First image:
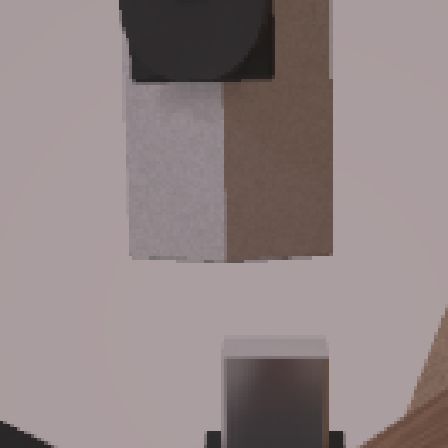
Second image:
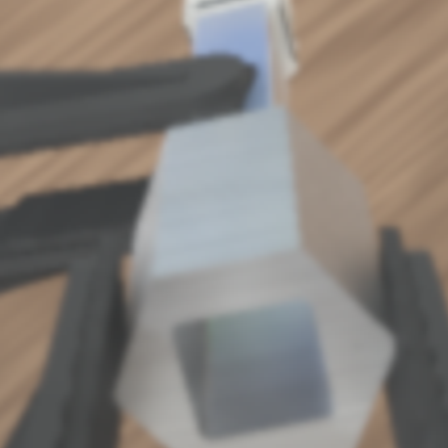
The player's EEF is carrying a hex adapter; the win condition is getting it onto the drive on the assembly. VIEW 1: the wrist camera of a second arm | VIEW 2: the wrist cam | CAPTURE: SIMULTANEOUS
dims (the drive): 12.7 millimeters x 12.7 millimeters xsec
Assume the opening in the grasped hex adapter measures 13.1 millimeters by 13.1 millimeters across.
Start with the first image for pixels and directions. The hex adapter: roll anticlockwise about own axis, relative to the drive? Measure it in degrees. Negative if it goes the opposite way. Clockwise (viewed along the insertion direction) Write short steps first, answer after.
Across its leading end, its midline runs from (138, 251) to (331, 249)
Matched to the drive, that would run from (138, 252) to (331, 249)
So it's rolled about 2° clockwise
Answer: -2
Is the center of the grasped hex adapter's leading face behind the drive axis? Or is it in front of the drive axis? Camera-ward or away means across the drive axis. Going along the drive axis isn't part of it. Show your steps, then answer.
The first image: leading end at (234, 250), drive at (274, 346)
The second image: leading end at (249, 207), drive at (241, 203)
Let g be the gap along the axis, d the offset away from the first image's camera, and s the offset to the right in the first image
s ≈ -4.8 mm
In the first image it looks 11.4 mm out along the axis: 0.98 g + 0.2 d = 11.4
In the second image it looks 0.9 mm across the axis (right is positive): 0.96 d + 0.26 s = 0.9
Solving: g = 11.2 mm, d = 2.2 mm
Answer: Behind
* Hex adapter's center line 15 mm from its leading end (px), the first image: (232, 123)
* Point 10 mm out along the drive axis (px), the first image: (274, 263)
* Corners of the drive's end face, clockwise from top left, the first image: (224, 336), (325, 336), (330, 357), (219, 357)
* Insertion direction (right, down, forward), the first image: [0.00, 0.98, 0.19]
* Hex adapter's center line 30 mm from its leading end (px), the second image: (253, 347)
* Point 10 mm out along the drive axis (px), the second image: (241, 242)
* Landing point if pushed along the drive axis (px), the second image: (248, 165)
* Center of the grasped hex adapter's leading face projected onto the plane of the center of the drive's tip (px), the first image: (235, 342)
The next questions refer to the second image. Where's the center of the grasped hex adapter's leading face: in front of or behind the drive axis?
In front
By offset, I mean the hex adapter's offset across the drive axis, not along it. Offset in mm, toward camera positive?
5.2 mm
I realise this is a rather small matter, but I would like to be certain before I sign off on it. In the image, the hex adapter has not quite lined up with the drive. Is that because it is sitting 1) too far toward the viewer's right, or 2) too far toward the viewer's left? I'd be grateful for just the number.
1
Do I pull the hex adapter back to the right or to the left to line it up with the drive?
left
